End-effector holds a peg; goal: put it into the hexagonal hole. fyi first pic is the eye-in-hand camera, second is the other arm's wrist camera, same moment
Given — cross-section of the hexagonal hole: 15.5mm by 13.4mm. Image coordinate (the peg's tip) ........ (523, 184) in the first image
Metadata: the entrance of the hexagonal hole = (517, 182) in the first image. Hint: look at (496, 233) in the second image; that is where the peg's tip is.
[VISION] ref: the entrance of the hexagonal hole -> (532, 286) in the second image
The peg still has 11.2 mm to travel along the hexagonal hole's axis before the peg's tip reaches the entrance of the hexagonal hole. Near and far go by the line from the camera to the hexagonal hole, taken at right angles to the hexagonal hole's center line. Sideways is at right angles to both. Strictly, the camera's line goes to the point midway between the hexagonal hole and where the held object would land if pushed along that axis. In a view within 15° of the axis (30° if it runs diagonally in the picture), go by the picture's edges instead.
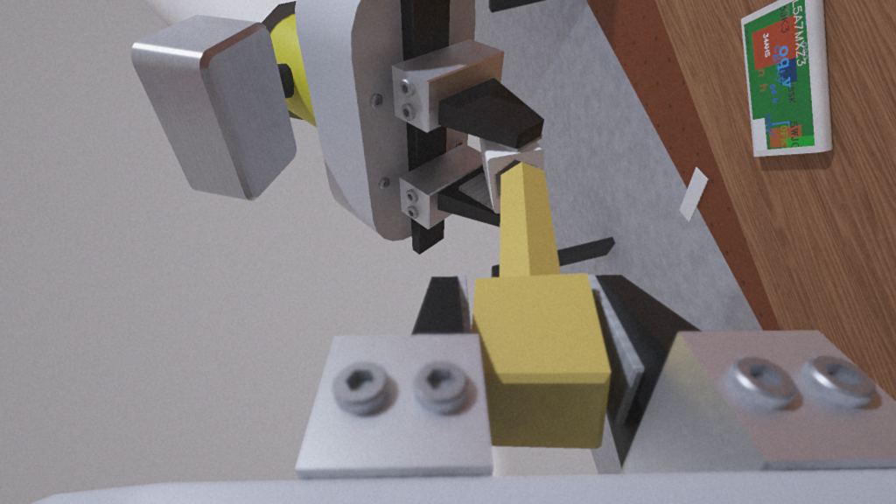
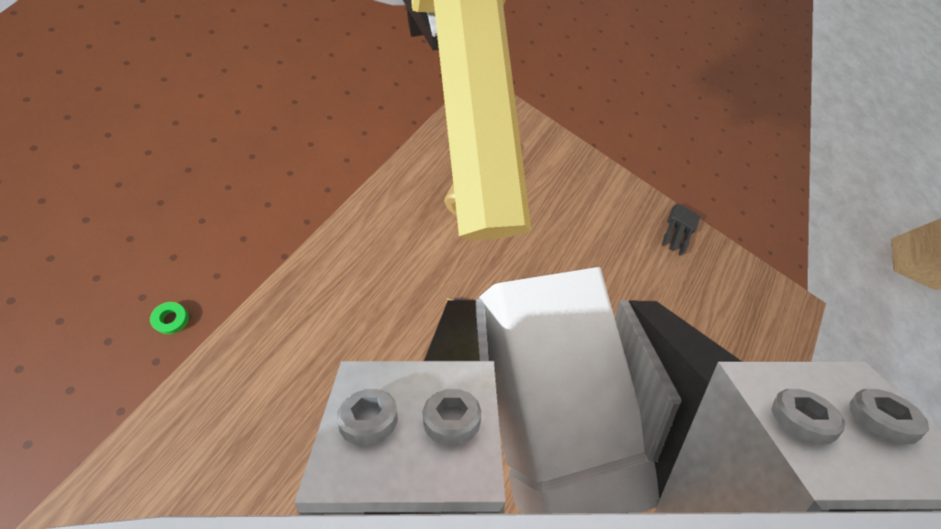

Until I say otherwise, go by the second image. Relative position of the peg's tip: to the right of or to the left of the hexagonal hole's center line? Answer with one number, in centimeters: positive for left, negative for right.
0.44
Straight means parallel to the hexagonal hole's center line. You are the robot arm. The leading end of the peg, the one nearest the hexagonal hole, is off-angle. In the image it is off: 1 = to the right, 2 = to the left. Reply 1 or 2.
2
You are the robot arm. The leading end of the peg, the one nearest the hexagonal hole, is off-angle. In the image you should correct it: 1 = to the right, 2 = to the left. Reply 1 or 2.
1
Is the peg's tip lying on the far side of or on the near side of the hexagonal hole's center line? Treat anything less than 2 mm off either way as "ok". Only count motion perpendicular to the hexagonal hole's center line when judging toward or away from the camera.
ok
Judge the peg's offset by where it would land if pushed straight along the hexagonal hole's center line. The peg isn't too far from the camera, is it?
No, it isn't.
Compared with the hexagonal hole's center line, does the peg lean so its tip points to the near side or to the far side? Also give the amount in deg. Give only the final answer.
6.3° to the far side
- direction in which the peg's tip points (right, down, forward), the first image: [0.11, -0.61, 0.78]
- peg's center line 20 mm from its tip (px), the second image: (484, 132)
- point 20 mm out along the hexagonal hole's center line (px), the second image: (509, 187)
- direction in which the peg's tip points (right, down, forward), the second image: [0.11, 0.99, -0.11]
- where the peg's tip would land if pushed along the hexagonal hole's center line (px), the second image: (509, 290)
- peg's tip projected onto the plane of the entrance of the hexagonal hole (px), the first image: (516, 169)
